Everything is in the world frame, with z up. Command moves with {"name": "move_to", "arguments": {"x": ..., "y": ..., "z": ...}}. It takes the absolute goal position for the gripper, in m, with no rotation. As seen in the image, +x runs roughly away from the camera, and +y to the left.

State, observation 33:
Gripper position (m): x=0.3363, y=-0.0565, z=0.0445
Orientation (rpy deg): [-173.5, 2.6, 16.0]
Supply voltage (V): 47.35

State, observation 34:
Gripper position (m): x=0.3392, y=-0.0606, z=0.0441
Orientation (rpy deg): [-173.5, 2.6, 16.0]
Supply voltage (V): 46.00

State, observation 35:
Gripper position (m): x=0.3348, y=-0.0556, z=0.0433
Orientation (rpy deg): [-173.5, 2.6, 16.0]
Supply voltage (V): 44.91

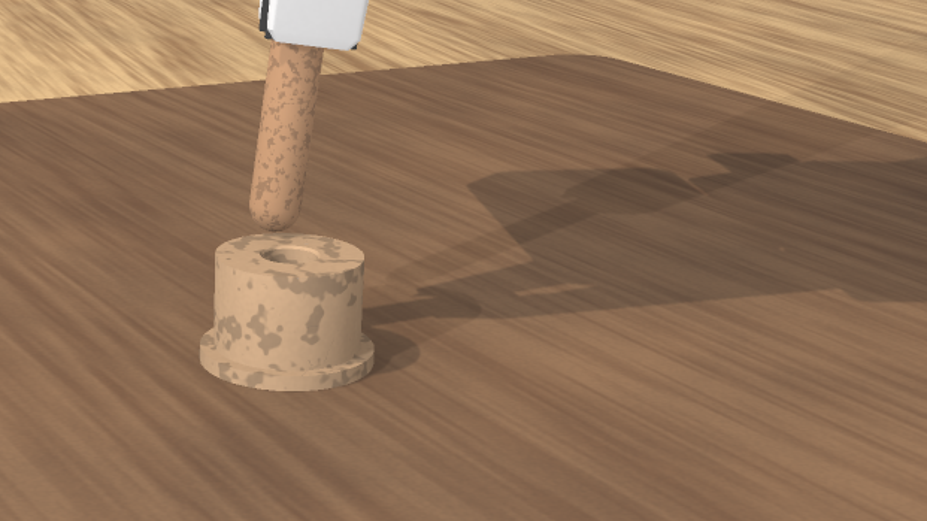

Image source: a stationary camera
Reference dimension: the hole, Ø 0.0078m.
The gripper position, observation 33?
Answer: x=0.3363, y=-0.0565, z=0.0445

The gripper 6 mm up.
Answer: {"name": "move_to", "arguments": {"x": 0.3348, "y": -0.0556, "z": 0.0493}}

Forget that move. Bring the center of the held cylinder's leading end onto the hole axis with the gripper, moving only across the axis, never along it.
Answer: {"name": "move_to", "arguments": {"x": 0.3247, "y": -0.0600, "z": 0.0433}}

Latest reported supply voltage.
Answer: 44.91 V
